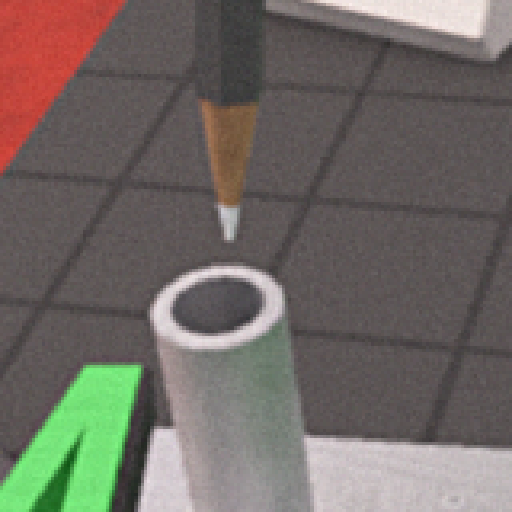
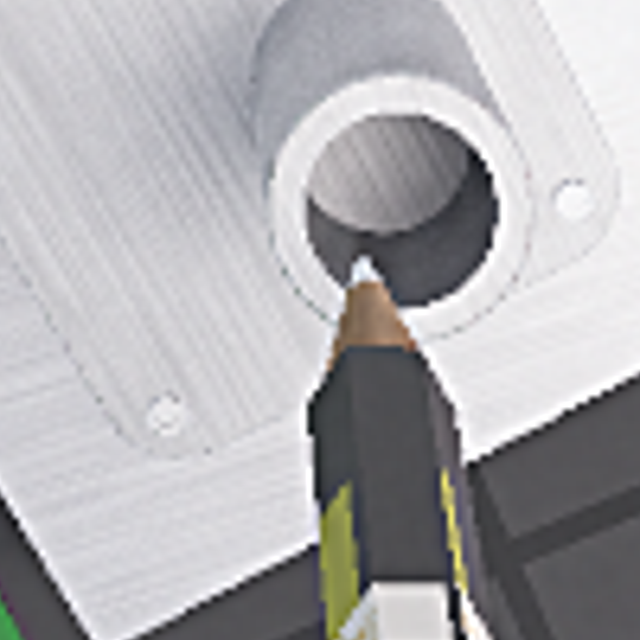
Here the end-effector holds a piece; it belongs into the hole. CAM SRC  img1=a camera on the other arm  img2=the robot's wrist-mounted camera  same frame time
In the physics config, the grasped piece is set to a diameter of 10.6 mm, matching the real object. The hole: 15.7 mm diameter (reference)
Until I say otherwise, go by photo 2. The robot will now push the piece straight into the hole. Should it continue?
Not yet. Swing the piece's rear end 12 degrees up in the image, pivoting on its leading end. Shift the piece 4 mm right. Then slide it straight in.
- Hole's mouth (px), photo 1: [217, 305]
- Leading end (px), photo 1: [229, 239]
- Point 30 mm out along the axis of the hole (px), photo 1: [190, 150]
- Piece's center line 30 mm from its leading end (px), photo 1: [229, 57]
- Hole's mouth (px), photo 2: [401, 211]
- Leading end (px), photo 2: [362, 265]
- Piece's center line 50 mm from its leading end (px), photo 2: [404, 581]
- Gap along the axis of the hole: 14 mm
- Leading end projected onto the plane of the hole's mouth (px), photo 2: [354, 229]
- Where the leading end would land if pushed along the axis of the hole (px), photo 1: [241, 308]
